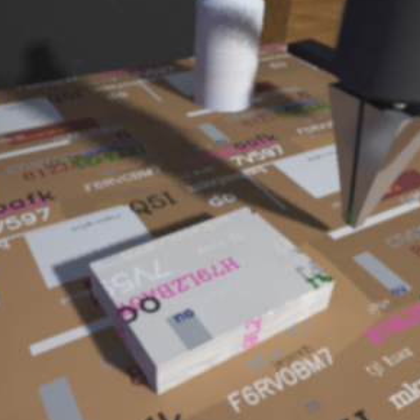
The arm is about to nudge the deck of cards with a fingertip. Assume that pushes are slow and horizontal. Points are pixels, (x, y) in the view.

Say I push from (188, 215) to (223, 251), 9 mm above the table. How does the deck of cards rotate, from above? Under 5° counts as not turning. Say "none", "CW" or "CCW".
CW
